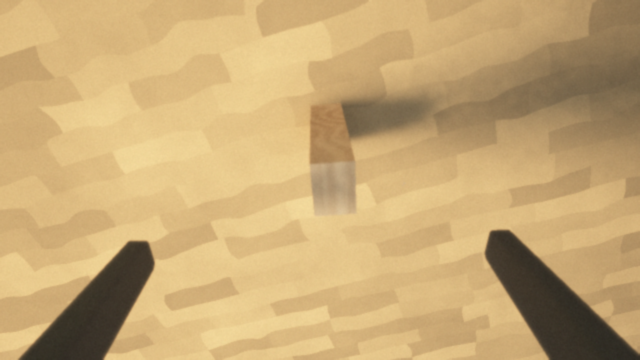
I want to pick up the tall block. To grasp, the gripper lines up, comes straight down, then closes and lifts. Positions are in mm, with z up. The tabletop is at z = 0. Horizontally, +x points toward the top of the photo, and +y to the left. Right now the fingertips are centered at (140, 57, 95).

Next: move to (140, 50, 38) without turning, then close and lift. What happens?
It's held firmly, and lifts cleanly.

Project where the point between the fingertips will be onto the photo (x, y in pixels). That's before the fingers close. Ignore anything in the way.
(333, 167)

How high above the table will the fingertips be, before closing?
38 mm
